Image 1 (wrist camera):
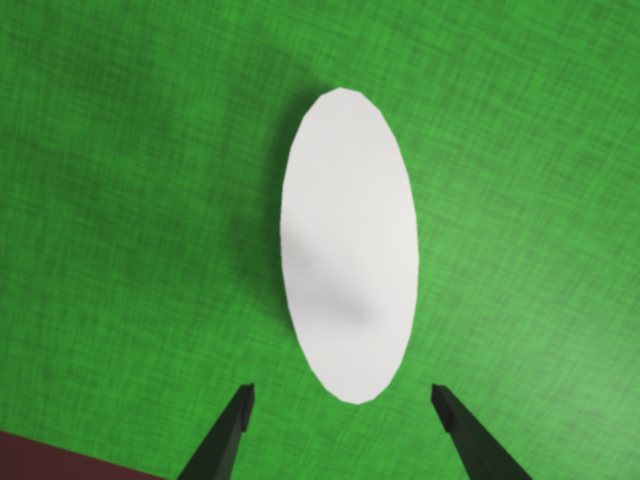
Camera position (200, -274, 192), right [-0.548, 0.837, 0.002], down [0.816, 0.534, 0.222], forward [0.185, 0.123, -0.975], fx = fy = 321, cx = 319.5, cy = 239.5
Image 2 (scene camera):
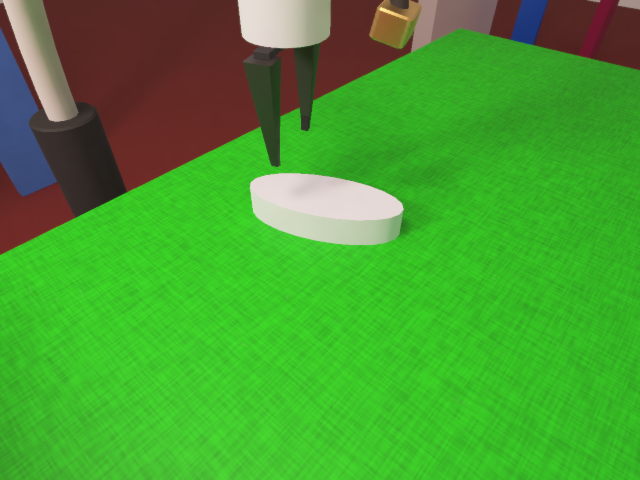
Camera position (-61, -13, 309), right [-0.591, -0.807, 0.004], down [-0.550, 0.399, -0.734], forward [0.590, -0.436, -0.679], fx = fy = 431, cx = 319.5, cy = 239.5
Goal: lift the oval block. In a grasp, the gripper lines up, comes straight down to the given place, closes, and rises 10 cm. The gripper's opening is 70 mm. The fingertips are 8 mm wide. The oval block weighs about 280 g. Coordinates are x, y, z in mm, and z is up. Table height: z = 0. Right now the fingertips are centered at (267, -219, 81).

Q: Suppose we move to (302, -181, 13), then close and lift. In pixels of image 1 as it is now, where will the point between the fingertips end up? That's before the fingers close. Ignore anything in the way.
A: (354, 387)

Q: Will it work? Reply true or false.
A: false
